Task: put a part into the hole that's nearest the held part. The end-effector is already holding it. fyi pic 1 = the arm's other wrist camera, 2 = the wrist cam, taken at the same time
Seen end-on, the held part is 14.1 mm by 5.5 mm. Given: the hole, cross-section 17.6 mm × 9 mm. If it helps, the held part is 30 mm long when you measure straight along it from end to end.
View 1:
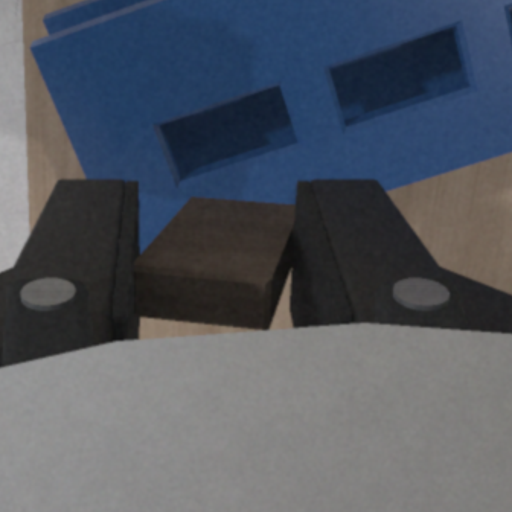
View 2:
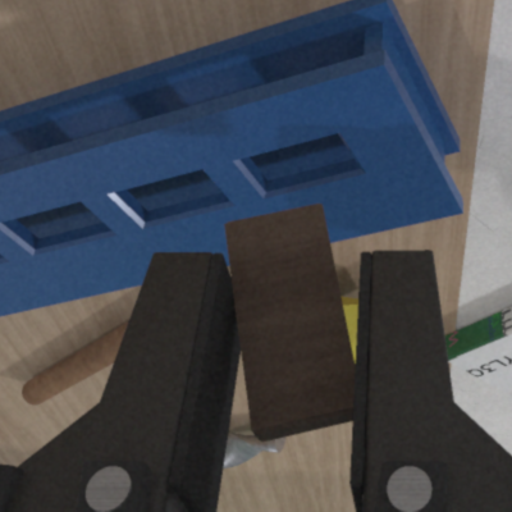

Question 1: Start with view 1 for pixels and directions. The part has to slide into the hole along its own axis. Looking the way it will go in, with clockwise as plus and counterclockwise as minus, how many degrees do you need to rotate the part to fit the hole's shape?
-19.6°
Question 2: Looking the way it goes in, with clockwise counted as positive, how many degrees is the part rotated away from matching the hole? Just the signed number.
+19.6
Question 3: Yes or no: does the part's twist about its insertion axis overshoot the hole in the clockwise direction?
Yes
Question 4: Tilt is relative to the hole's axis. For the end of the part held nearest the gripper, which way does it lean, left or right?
left
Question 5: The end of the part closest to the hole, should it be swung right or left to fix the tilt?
It should be swung left.
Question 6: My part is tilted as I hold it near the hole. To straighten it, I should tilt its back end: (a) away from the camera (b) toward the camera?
a
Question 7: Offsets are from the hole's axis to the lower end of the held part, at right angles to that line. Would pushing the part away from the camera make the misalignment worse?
Yes
